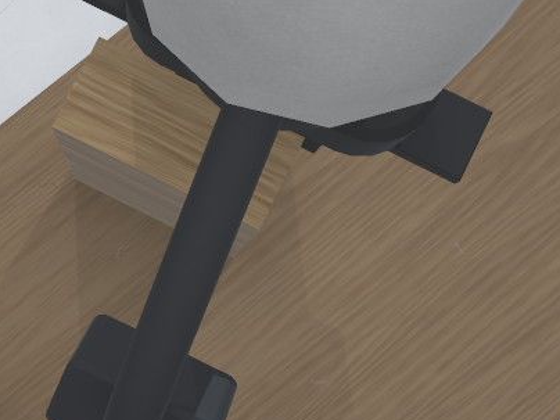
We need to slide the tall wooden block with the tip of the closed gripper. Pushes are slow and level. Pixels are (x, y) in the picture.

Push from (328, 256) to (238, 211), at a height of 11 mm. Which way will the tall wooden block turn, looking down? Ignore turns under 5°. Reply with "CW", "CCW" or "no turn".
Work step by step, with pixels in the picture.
In the picture, it goes mostly left.
The center of mass is at (174, 160). Projected to the push's height, it's at (171, 178).
The push's line passes through the center of mass.
Pushing left, through the center of mass, slides it with almost no turn.
Answer: no turn
